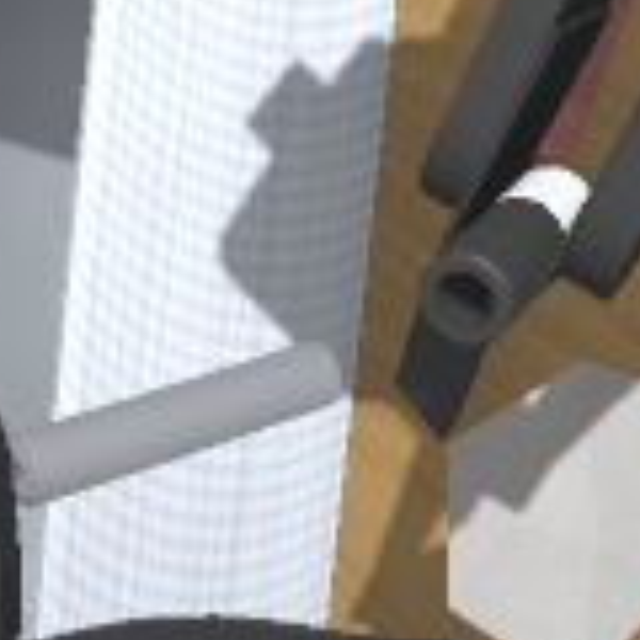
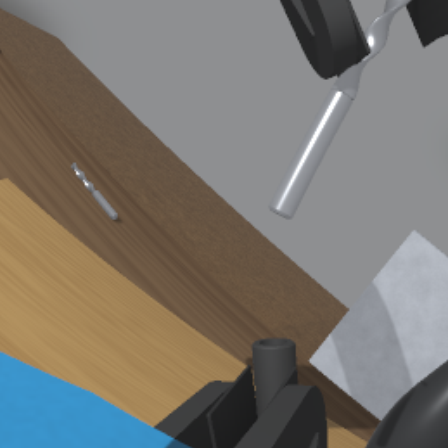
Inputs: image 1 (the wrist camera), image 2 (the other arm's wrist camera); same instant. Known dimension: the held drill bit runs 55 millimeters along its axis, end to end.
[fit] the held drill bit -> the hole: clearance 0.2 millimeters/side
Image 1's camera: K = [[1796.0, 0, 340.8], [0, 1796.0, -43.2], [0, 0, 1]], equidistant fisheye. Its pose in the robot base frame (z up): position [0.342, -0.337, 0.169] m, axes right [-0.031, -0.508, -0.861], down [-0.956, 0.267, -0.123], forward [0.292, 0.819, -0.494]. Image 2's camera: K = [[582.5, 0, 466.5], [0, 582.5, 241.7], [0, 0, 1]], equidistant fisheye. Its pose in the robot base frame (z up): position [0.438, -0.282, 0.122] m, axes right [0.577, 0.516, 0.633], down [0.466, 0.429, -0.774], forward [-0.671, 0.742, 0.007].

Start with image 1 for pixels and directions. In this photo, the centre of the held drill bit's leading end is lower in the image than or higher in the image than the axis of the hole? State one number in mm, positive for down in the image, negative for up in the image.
-4
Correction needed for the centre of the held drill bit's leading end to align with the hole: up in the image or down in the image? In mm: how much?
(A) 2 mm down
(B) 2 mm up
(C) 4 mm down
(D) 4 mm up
C
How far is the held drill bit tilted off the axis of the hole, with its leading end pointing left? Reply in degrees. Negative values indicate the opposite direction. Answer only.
-28
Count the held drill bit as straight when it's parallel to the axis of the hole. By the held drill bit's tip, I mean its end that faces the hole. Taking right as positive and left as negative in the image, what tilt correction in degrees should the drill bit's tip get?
-28°
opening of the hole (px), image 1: (463, 301)
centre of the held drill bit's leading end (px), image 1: (325, 371)
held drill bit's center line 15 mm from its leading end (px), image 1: (143, 432)
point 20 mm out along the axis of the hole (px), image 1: (365, 401)
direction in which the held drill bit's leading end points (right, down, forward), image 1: [0.79, -0.14, 0.60]
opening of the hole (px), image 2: (273, 342)
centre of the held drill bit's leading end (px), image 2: (279, 214)
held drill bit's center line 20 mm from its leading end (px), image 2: (330, 116)
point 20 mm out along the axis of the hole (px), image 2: (269, 234)
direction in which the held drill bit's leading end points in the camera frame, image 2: [-0.41, 0.90, -0.16]
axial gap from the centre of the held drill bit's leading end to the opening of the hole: 24 mm
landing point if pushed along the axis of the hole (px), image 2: (283, 345)
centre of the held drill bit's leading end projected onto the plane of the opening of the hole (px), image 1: (447, 256)
